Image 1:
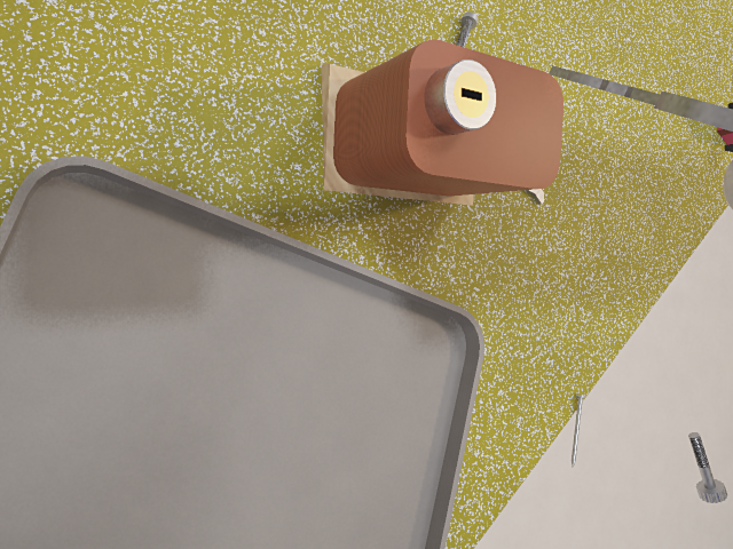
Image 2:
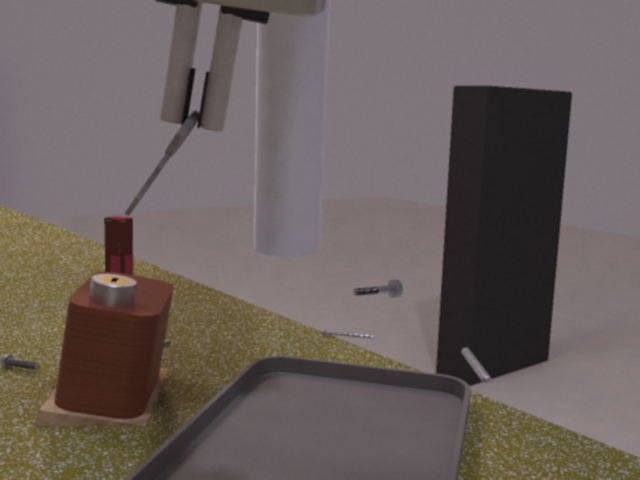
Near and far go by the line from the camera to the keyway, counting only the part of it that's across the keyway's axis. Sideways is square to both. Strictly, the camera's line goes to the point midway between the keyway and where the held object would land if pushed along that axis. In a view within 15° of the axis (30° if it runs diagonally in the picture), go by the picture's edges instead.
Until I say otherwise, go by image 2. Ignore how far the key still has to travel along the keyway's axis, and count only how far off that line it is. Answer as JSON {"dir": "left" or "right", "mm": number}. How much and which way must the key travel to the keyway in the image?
{"dir": "left", "mm": 1.0}
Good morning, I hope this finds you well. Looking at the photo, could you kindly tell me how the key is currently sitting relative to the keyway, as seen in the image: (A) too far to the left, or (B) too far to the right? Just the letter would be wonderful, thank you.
B
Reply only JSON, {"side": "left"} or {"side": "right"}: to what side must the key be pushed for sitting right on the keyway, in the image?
{"side": "left"}
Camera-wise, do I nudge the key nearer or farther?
farther
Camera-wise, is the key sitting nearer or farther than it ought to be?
nearer
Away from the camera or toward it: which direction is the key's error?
Toward the camera.
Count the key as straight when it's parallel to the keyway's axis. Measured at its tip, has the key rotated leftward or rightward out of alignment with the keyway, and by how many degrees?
Leftward, 25°
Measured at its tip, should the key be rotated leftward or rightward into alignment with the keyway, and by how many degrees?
Rightward, 25°
